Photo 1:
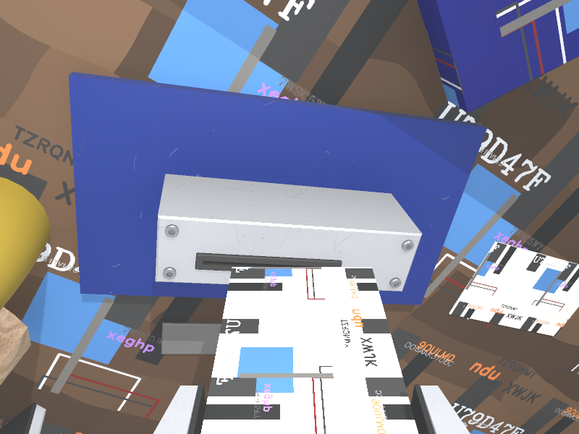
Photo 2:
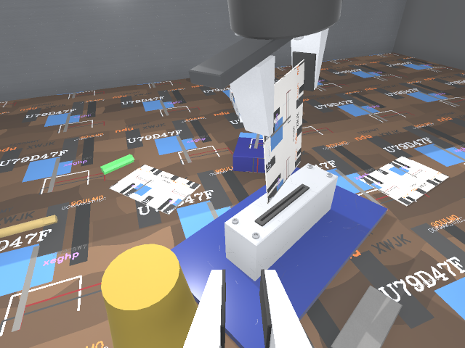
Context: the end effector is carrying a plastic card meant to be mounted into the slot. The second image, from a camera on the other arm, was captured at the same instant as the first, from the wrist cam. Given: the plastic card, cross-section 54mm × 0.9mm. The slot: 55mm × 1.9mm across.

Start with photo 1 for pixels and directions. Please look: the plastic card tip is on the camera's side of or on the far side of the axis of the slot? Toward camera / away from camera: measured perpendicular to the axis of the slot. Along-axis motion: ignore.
camera's side
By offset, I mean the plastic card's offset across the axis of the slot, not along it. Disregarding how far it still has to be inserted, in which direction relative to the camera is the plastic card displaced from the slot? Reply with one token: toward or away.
toward
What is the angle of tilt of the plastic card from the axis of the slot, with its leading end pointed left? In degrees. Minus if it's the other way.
-8
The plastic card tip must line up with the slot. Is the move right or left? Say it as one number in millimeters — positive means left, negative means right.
12.0
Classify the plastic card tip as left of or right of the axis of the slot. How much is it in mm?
right, 12.0 mm
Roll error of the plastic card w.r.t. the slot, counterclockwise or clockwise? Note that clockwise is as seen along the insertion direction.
counterclockwise
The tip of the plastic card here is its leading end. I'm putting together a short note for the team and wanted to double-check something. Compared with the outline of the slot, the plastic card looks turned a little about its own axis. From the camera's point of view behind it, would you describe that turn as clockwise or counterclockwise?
Counterclockwise
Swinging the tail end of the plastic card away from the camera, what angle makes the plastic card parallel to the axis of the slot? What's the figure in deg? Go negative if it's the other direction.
3
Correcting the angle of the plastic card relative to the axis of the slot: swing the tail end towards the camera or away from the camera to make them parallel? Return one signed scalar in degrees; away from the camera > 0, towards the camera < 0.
3
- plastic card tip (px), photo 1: [302, 267]
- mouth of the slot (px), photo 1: [270, 266]
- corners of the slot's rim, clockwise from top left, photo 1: [204, 260], [333, 267], [332, 270], [203, 264]
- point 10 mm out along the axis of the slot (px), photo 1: [273, 280]
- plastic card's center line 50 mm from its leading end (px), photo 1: [306, 364]
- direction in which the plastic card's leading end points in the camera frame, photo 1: [0.00, -0.47, 0.88]
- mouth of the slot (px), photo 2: [284, 202]
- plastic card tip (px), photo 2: [285, 181]
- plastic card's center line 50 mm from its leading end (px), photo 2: [284, 127]
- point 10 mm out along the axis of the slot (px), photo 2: [285, 192]
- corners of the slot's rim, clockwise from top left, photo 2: [260, 219], [302, 186], [304, 187], [262, 221]
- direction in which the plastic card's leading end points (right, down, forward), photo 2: [0.13, 0.75, 0.64]
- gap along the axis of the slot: 11.0 mm
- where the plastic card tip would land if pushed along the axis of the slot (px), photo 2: [283, 192]
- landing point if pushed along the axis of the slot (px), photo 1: [297, 251]
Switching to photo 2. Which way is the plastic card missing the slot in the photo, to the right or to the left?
It's missing it to the left.
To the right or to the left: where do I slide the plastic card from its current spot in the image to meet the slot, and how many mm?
To the right, 1.1 mm
